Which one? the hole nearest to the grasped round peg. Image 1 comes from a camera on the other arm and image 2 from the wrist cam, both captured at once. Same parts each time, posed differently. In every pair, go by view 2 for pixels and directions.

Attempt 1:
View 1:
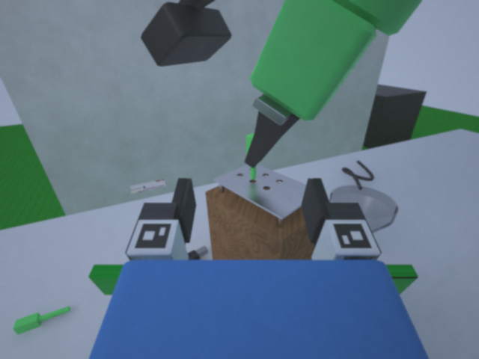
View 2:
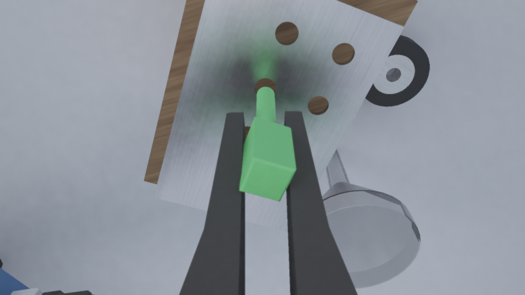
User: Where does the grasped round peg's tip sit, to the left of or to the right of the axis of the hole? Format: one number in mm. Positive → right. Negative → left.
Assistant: 0.0
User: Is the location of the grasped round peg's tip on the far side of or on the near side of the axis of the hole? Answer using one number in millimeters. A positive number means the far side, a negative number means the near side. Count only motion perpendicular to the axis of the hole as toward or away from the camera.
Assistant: 0.5

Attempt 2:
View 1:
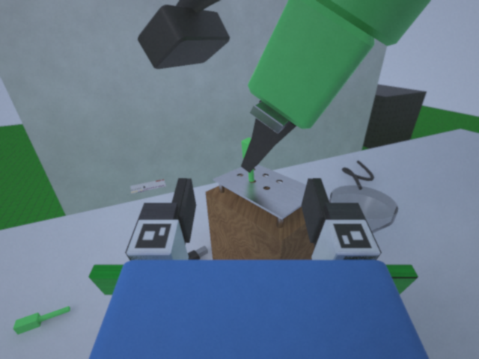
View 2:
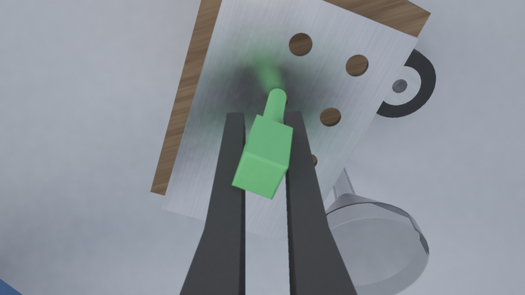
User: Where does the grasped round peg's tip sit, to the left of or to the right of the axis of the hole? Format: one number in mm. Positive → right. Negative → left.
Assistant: 0.1
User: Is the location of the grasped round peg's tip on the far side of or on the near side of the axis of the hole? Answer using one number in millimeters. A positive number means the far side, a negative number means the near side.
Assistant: -1.2
